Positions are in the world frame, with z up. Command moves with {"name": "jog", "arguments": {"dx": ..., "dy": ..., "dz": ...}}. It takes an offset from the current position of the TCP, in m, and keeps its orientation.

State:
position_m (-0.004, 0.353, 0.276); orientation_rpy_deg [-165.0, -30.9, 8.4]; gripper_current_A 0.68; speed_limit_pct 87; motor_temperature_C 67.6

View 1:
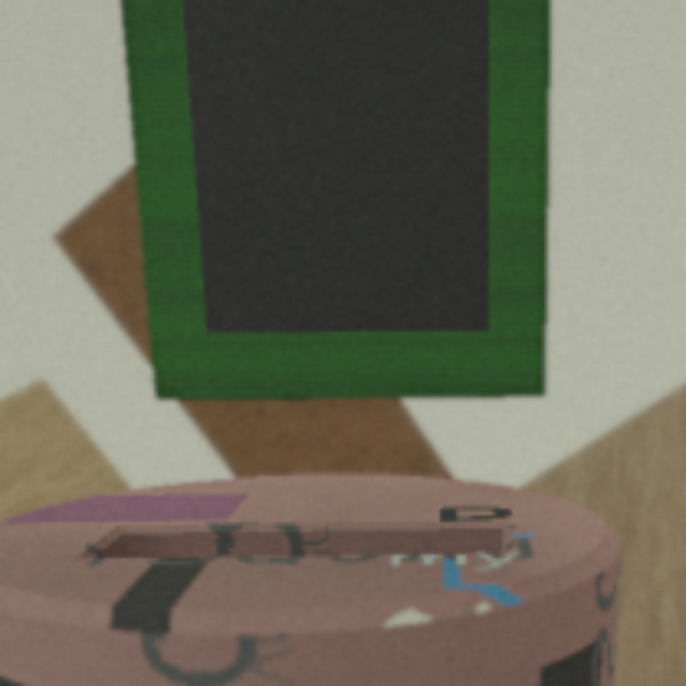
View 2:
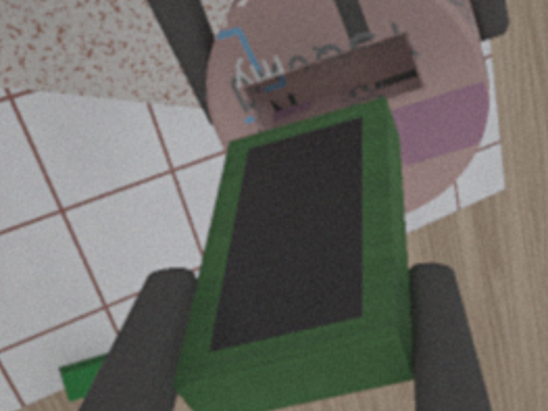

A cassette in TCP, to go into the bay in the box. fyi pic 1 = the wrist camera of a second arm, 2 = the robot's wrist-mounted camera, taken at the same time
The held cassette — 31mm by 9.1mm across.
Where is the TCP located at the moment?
(-0.004, 0.353, 0.276)
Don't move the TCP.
{"name": "jog", "arguments": {"dx": 0.000, "dy": 0.000, "dz": 0.000}}
